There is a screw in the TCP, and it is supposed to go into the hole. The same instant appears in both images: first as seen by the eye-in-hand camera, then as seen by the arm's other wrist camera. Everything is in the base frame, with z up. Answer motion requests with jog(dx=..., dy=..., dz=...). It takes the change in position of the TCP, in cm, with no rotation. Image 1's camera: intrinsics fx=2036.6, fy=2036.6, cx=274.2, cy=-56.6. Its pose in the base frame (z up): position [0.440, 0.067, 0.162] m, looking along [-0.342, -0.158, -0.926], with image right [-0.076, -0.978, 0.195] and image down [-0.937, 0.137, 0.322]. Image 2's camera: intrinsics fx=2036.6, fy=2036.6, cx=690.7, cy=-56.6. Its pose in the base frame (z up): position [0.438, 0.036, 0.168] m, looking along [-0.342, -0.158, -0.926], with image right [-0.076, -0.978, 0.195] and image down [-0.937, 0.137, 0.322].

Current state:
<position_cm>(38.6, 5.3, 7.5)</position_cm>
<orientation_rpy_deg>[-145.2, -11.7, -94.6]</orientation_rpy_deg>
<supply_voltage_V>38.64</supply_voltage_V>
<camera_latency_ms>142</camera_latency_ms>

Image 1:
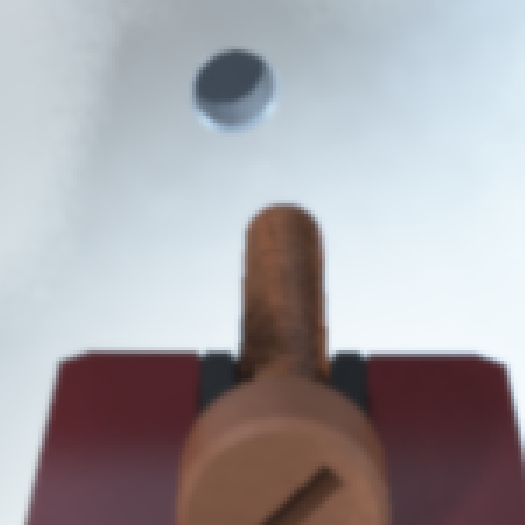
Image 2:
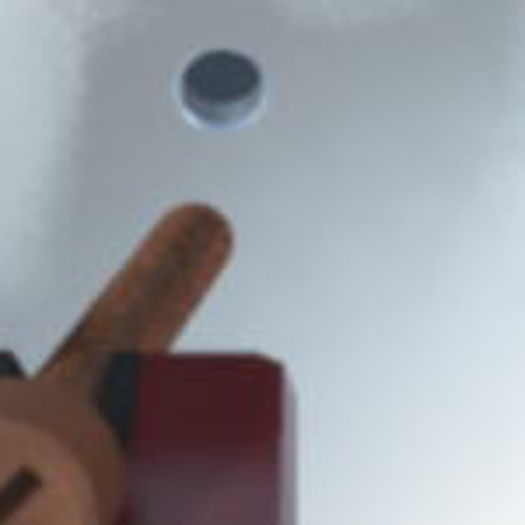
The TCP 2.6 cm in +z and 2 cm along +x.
jog(dx=2.0, dy=0.0, dz=2.6)
